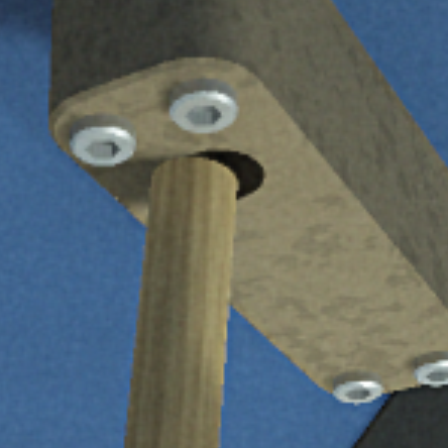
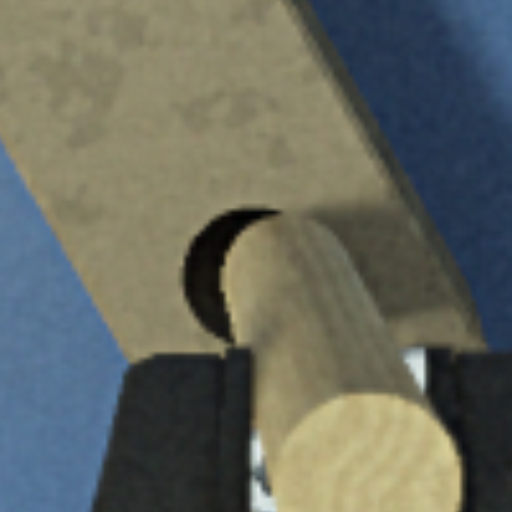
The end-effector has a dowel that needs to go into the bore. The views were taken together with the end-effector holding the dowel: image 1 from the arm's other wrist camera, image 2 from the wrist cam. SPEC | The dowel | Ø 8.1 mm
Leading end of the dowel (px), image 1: (194, 181)
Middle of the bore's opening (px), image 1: (216, 176)
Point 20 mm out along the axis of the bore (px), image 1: (221, 367)
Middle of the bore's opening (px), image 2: (253, 277)
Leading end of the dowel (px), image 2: (286, 278)
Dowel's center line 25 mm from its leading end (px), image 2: (318, 360)
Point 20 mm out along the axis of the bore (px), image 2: (241, 340)
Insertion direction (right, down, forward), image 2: [0.01, -0.08, 1.00]
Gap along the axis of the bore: 0.5 mm
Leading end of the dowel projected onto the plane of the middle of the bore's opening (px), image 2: (286, 276)
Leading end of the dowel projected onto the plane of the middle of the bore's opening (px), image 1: (194, 177)

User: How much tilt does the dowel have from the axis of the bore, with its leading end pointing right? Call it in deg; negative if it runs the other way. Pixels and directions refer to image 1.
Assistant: 5

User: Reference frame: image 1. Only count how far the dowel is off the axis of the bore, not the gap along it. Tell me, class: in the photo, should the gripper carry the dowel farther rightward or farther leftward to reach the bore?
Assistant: It should carry it farther rightward.

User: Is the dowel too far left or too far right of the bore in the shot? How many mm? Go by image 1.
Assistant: Left, 2.1 mm
